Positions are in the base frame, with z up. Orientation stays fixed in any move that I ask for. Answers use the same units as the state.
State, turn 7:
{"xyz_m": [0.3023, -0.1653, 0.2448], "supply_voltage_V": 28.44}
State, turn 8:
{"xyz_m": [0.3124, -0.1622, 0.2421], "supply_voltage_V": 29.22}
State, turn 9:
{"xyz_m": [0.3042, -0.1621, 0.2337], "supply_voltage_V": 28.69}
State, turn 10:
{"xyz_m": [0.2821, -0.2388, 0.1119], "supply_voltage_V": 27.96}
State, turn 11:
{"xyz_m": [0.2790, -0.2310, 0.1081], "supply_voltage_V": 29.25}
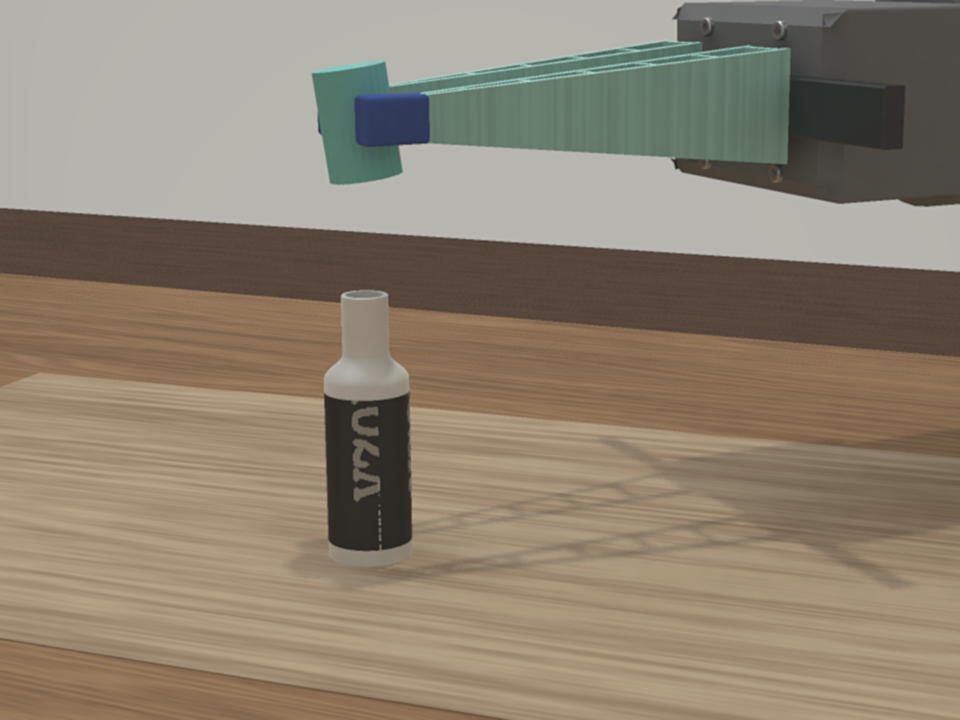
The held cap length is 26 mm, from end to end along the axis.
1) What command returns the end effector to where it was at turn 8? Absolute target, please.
[0.3124, -0.1622, 0.2421]
